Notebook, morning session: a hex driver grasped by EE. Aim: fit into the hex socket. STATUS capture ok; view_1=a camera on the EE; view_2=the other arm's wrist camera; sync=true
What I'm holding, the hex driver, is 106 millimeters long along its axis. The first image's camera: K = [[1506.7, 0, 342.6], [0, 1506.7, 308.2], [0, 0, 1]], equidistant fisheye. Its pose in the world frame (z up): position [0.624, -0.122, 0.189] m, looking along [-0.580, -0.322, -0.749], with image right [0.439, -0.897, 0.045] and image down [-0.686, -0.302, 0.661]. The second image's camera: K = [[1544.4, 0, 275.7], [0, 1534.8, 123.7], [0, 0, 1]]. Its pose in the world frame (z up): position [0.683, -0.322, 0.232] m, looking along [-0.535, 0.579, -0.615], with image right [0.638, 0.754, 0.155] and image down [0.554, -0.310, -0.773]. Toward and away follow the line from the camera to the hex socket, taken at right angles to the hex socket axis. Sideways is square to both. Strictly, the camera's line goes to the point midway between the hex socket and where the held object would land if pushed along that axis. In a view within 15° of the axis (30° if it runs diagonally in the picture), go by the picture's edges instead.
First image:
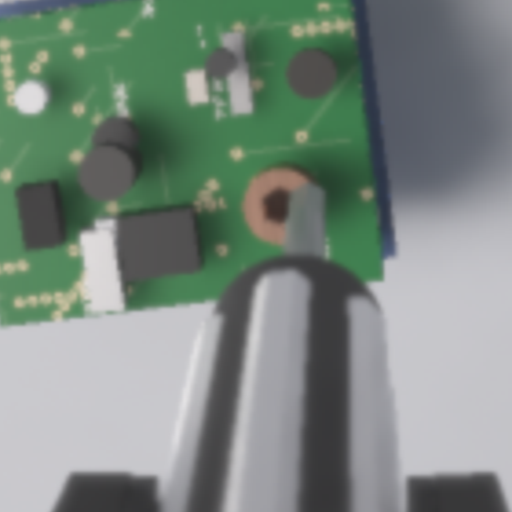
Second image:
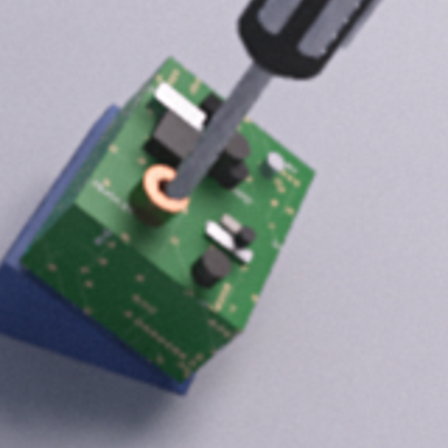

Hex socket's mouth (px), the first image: [281, 207]
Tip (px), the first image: [307, 199]
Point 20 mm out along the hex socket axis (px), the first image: [271, 239]
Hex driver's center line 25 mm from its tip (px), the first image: [302, 271]
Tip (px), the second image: [175, 193]
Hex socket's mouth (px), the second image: [167, 188]
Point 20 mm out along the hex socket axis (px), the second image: [225, 131]
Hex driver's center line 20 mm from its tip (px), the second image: [222, 126]
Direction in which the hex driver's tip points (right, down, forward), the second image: [-0.46, 0.63, 0.62]
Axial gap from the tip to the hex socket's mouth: 3.5 mm
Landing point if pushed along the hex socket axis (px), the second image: [165, 203]
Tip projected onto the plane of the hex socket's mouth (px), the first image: [308, 194]
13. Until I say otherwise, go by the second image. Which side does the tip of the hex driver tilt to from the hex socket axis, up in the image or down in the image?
Down
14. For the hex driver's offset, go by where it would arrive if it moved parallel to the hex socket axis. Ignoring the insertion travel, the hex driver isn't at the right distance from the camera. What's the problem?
It's too close to the camera.
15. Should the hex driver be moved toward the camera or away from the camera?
away from the camera
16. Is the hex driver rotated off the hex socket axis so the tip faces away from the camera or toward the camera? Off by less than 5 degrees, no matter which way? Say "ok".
ok
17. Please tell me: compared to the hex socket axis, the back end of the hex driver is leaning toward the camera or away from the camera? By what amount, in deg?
Toward, 1 degree
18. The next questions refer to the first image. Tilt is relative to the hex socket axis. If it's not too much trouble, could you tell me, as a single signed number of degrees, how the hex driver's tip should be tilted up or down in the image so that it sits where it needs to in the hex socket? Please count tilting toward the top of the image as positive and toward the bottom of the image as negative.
-8°
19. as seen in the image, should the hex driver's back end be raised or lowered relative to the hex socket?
it should be raised.
